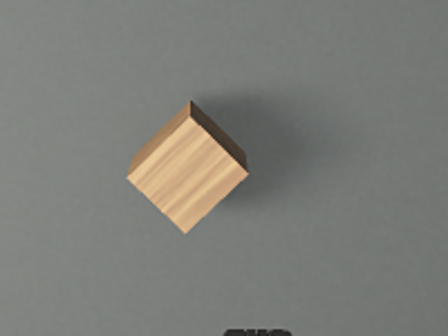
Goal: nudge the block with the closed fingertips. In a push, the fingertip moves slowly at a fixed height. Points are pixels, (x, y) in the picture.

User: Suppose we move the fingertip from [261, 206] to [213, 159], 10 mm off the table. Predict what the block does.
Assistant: It slides, and turns counterclockwise by about 25° (seen from above).
